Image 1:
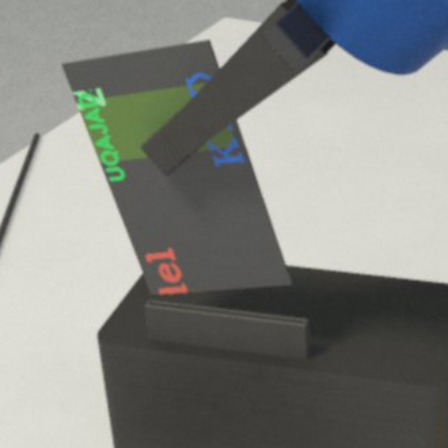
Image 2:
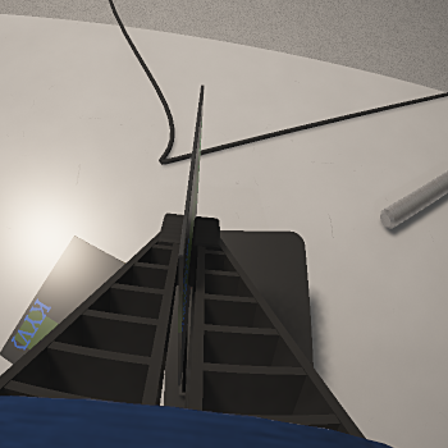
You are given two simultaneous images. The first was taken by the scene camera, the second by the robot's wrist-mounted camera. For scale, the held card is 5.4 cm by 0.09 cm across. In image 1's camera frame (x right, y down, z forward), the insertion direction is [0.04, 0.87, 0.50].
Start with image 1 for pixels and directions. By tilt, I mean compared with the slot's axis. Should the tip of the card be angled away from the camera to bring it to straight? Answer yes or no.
yes
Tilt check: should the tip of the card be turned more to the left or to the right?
left
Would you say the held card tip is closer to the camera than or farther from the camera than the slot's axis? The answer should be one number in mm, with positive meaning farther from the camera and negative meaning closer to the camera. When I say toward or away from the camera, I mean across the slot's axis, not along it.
0.5
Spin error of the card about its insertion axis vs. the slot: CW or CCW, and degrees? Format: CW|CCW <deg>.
CW 4
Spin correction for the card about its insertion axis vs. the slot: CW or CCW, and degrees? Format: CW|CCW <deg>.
CCW 4
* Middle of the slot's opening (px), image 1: (225, 311)
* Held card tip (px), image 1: (220, 289)
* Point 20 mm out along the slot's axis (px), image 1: (220, 260)
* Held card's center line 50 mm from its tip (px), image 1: (171, 156)
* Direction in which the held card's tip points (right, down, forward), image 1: [0.27, 0.86, 0.42]
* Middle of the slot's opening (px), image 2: (186, 325)
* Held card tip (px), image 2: (186, 319)
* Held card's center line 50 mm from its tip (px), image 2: (189, 246)
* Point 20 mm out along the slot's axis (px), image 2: (186, 316)
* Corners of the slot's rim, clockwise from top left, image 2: (186, 264), (189, 264), (185, 390), (182, 389)
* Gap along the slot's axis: 8.6 mm
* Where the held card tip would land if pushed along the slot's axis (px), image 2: (186, 322)
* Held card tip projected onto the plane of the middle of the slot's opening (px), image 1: (222, 311)
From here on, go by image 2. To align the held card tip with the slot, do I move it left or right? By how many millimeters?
Left, 0.1 mm
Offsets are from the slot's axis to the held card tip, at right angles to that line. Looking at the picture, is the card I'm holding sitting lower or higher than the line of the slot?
higher
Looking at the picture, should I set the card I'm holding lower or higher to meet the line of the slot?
lower
